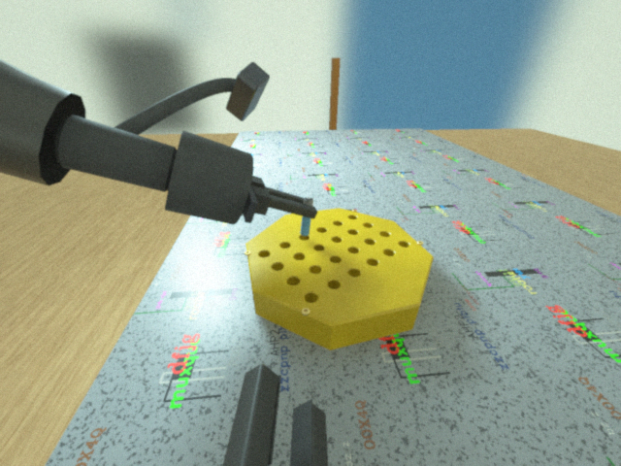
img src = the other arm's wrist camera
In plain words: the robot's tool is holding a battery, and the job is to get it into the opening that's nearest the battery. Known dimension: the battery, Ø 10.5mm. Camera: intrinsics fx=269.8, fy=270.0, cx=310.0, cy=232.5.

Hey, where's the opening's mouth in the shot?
x=304, y=237

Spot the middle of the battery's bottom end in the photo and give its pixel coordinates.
x=304, y=233

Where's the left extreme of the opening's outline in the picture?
x=299, y=237

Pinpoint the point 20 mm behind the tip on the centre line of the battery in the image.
x=306, y=218

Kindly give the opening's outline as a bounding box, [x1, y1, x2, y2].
[299, 234, 309, 239]

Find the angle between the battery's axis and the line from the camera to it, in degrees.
61

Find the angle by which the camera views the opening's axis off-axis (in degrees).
57

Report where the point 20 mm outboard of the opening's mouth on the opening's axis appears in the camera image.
x=304, y=222

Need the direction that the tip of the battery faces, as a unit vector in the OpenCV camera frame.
[-0.11, 0.87, 0.49]

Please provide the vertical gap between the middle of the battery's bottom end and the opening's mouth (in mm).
8.2

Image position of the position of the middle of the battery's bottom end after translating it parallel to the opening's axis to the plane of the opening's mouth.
x=304, y=239

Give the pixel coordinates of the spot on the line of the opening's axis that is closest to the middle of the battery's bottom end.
x=304, y=231

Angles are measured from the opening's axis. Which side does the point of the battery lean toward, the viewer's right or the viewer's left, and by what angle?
The viewer's left, 6°

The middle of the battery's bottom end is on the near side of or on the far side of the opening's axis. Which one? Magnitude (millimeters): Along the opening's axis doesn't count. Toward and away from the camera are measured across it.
Hard to tell from this view: somewhere between 12.0 mm to the near side and 2.0 mm to the near side. A closer look or another angle would help.

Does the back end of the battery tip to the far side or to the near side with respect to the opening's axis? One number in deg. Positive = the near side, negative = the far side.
-2
